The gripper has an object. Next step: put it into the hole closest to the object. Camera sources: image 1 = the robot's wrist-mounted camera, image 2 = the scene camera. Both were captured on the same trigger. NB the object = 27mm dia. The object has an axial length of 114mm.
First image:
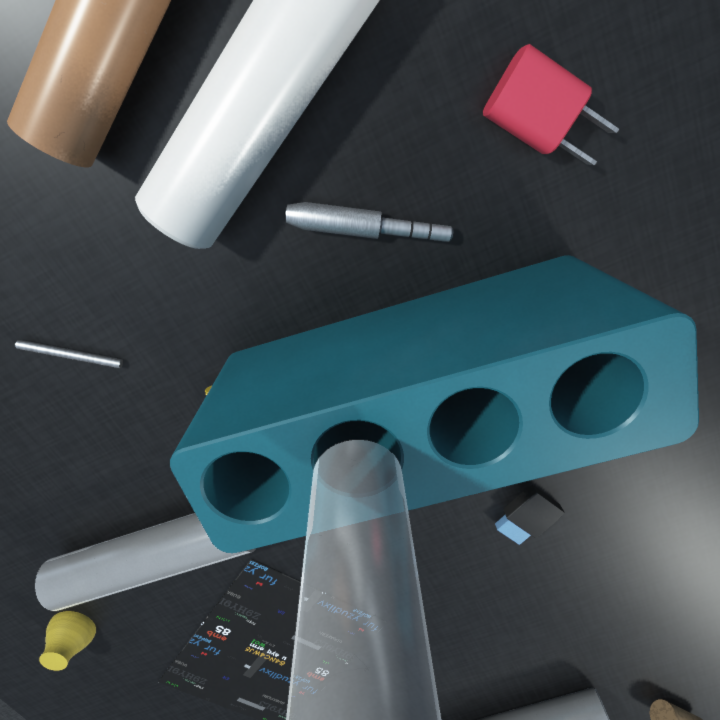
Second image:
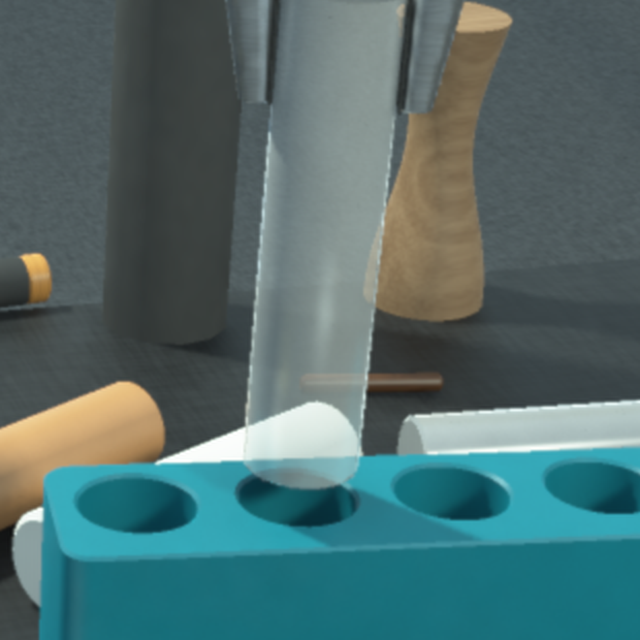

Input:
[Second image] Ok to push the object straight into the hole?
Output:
Yes. It's lined up and straight, so guide it straight in.
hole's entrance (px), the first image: (357, 460)
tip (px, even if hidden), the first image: (357, 475)
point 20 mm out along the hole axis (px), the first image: (358, 501)
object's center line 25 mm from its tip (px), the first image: (358, 535)
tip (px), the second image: (299, 465)
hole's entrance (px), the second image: (297, 496)
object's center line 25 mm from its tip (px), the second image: (309, 368)
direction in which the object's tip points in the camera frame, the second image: [-0.07, 0.88, 0.46]
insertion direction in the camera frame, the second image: [-0.07, 0.88, 0.46]
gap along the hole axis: 8.3 mm
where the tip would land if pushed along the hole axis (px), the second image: (297, 496)
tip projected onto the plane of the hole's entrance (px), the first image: (357, 459)
